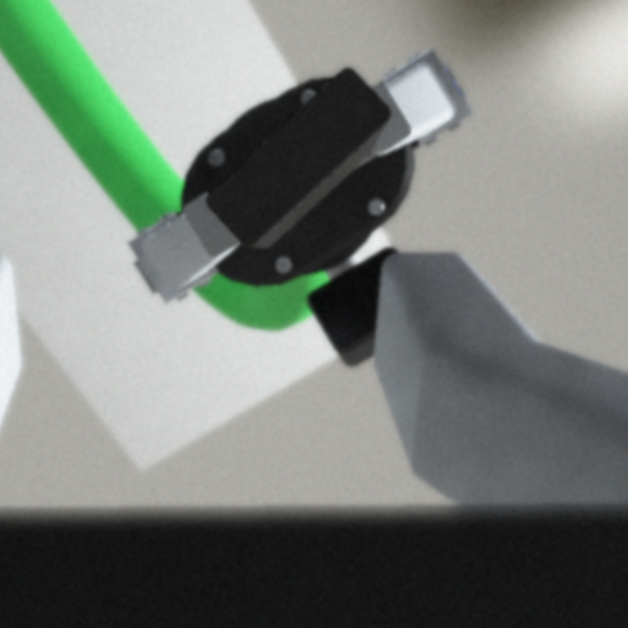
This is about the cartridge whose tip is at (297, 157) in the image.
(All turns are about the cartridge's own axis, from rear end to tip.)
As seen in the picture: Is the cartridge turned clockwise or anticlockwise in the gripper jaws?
Anticlockwise
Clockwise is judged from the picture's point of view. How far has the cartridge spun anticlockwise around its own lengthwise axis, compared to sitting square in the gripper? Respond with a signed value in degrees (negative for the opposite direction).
11
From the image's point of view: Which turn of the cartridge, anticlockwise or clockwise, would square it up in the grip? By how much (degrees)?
Clockwise, 11°
